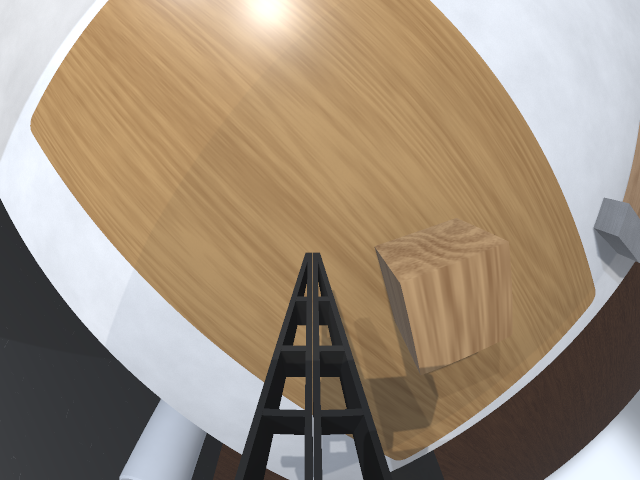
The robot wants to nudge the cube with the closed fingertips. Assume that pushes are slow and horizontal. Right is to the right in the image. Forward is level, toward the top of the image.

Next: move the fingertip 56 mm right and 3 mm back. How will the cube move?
It slides, and turns clockwise by about 20° (seen from above).

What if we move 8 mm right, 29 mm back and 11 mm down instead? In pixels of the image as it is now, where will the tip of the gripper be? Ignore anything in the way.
[330, 307]

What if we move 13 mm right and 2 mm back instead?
[344, 264]

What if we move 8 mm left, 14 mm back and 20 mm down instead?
[296, 274]
